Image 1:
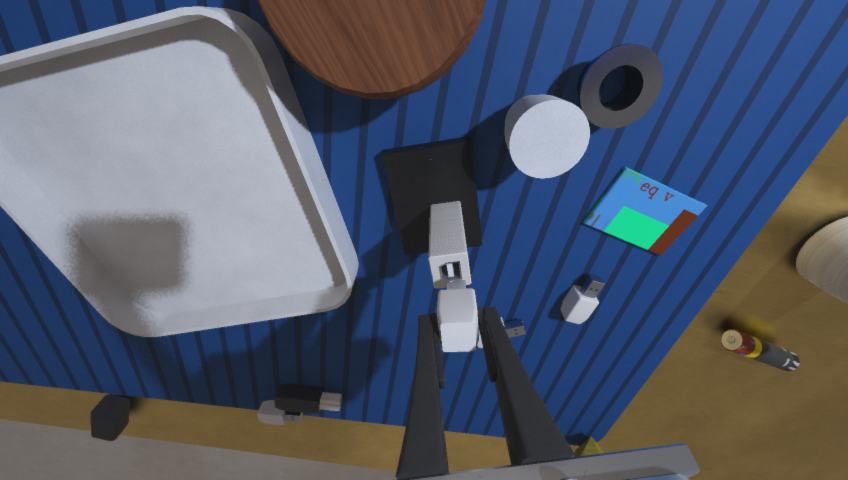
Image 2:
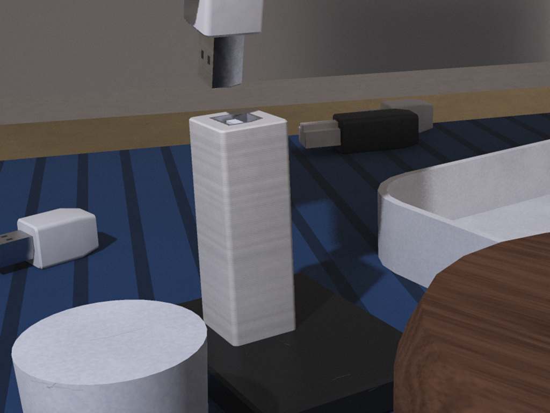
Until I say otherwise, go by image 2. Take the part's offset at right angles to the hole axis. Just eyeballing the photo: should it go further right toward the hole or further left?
It should go further right.

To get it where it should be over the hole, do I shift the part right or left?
right

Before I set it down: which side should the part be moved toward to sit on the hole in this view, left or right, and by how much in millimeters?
Right, 3.1 millimeters

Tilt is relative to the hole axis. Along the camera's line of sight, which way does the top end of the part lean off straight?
Toward the camera

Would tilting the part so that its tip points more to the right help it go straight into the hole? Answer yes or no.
yes

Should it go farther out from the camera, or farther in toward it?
Farther in toward the camera, 1.9 mm.
